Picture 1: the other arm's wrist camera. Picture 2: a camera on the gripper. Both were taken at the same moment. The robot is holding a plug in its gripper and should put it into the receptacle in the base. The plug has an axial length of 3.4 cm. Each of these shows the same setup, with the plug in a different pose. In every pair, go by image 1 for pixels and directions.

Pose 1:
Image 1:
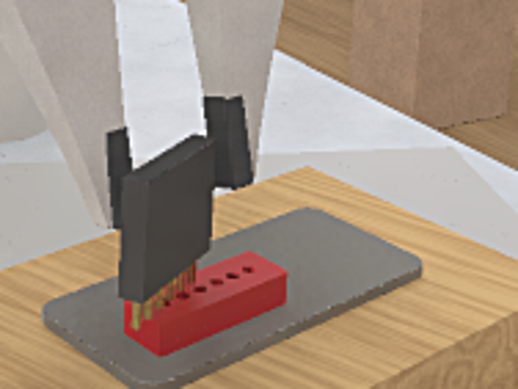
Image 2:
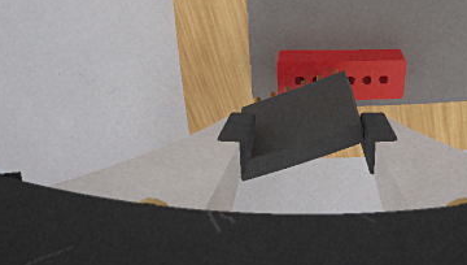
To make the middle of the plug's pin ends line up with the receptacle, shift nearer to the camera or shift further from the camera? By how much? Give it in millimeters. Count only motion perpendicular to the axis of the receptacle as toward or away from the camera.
Further, 10.0 mm

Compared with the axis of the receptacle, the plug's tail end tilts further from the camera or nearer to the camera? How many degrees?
Further, 2.0°

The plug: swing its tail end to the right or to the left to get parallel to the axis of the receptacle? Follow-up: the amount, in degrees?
Left, 1.0°
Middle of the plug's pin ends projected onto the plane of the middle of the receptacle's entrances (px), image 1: (164, 306)
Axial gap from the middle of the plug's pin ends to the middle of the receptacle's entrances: 0.7 mm

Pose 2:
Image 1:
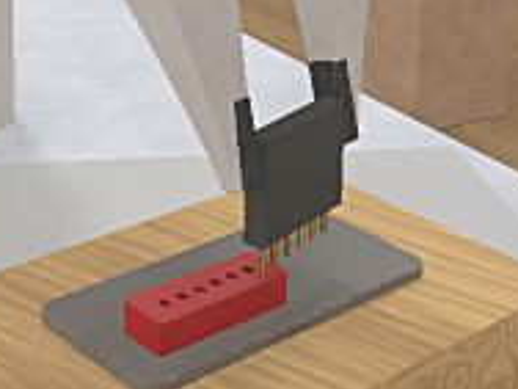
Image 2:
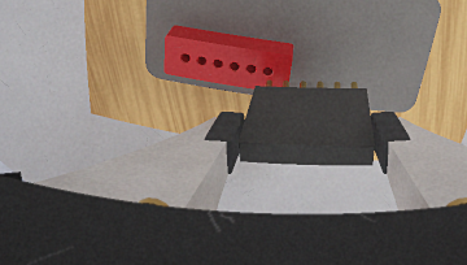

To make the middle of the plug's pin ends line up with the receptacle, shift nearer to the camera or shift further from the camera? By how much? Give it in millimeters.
Nearer, 17.5 mm

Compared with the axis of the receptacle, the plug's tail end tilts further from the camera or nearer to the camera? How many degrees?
Nearer, 1.7°

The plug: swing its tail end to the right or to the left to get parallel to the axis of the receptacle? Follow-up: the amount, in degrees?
Right, 1.8°
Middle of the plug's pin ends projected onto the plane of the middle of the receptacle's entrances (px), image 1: (293, 254)
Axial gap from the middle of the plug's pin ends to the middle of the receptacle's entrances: 1.3 mm

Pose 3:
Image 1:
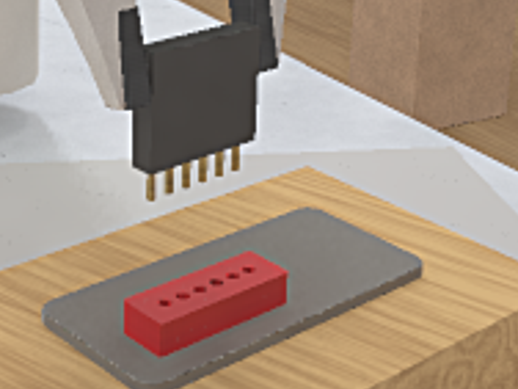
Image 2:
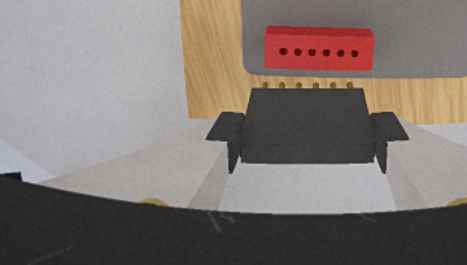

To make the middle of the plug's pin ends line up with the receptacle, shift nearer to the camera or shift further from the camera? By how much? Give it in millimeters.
Further, 1.9 mm

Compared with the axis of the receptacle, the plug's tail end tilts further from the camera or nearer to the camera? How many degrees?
0.0°

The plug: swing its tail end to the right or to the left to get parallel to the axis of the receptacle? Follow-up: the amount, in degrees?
0.0°
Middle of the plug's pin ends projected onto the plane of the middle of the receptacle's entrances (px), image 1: (190, 288)
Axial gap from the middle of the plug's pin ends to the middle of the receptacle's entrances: 25.6 mm

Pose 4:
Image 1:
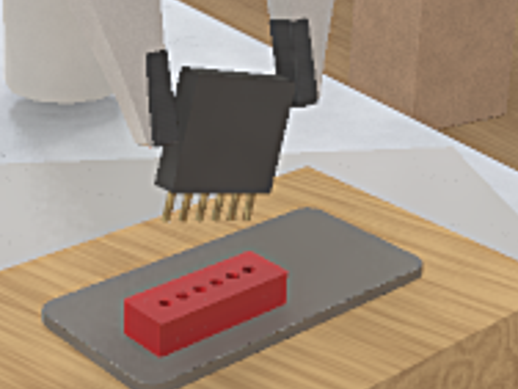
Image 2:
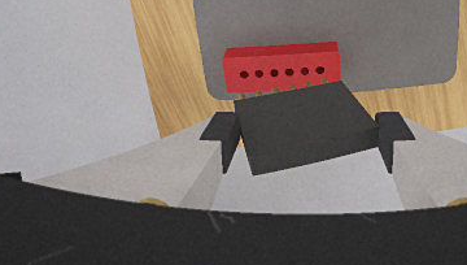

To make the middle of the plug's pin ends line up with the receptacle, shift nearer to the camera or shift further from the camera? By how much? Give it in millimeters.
Nearer, 2.6 mm

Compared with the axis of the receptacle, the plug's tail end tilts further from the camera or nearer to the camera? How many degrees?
Further, 10.9°

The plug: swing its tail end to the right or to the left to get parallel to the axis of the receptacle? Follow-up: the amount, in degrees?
Left, 10.7°
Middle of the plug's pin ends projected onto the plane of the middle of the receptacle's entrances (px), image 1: (204, 279)
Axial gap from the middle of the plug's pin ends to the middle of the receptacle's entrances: 14.8 mm

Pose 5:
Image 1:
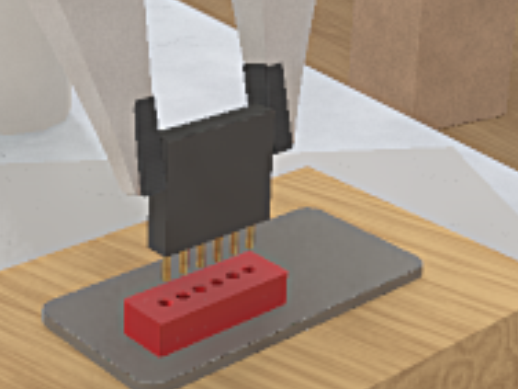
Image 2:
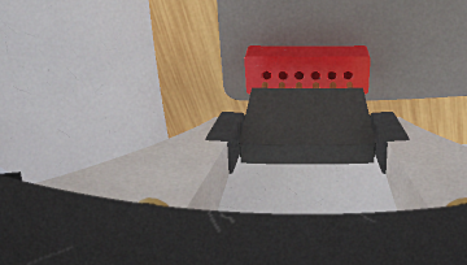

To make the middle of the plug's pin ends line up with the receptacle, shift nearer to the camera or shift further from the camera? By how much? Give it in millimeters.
0.0 mm

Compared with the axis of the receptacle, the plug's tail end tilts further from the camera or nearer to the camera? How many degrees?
0.0°

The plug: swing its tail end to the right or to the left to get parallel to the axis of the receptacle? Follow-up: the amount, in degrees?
0.0°
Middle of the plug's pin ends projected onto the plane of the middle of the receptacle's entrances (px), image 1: (208, 285)
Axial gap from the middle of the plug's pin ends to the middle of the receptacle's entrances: 5.6 mm

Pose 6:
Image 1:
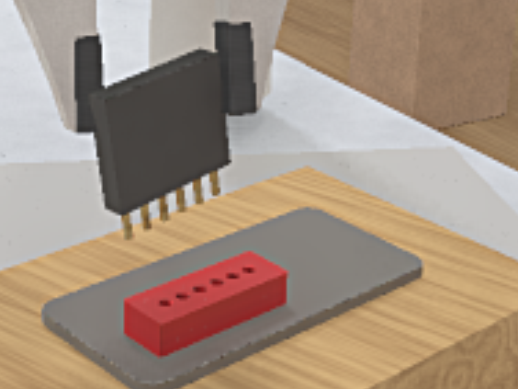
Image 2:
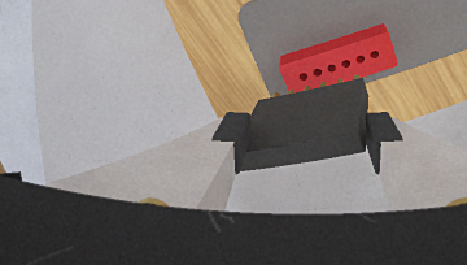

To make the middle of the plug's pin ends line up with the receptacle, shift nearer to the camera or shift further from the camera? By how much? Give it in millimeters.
Further, 1.2 mm

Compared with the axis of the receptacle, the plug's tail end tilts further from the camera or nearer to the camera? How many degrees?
Nearer, 2.4°

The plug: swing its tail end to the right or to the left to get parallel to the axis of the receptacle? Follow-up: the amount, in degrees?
Right, 8.5°
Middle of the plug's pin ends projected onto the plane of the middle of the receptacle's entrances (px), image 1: (171, 286)
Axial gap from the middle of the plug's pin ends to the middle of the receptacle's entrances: 17.7 mm
